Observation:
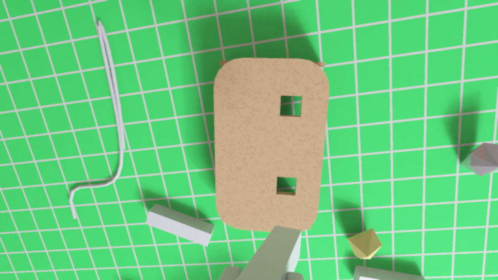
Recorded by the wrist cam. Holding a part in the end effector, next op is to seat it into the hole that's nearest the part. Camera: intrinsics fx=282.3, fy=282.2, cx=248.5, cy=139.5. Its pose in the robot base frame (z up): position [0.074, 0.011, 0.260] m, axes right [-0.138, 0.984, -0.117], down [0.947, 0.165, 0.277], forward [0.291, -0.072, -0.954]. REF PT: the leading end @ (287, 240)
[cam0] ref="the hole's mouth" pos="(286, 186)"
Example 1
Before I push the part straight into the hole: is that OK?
Not yet. Swing the part's tail end 12° to the right and 14° away from the viewer, pivoting on its leading end. Then push it straight in.
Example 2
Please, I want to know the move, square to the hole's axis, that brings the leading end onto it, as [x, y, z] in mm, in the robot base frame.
[0.1, 0.0, 0.0]
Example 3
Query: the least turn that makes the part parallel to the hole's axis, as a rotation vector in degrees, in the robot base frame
[-14, 11, 0]
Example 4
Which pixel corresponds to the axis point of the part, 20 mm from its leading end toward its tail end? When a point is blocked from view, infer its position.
(278, 257)
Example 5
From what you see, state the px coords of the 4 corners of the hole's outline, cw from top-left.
(277, 176), (296, 177), (295, 195), (276, 194)
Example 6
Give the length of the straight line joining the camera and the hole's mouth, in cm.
20.6 cm
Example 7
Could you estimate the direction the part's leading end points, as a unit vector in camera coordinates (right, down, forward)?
[0.33, -0.04, 0.94]
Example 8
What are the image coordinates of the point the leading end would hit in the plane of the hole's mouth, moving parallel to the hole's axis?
(286, 186)
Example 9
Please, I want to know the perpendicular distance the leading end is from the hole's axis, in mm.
0.1 mm
